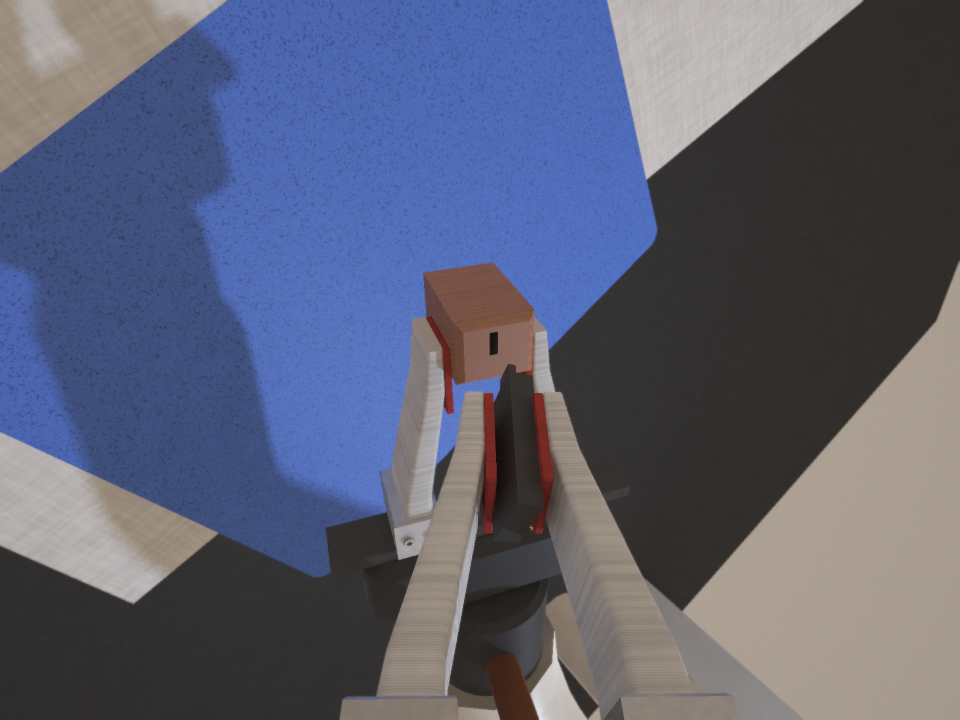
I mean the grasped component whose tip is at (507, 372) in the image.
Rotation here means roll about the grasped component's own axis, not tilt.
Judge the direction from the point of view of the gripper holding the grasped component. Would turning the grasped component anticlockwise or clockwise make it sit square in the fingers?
anticlockwise
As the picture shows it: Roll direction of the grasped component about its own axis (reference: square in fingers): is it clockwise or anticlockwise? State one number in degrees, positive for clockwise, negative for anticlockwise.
+15.7
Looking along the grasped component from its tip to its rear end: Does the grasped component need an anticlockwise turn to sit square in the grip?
no
